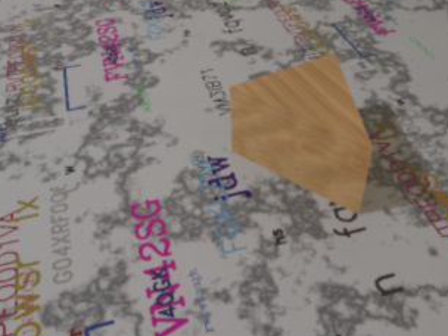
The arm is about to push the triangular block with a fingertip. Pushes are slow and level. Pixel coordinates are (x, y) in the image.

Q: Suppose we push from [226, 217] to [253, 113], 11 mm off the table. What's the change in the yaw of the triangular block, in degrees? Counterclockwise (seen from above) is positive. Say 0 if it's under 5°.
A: -35
